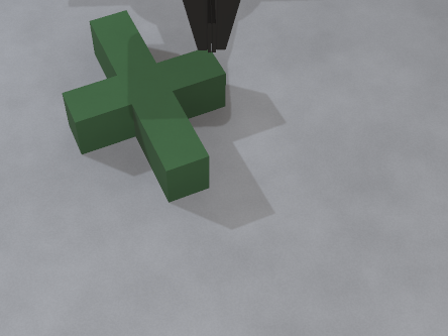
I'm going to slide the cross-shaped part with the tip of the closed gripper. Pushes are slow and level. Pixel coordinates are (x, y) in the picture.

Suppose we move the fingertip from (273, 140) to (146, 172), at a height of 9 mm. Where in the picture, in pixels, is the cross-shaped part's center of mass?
(146, 99)

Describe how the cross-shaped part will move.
It slides, and turns clockwise by about 30° (seen from above).
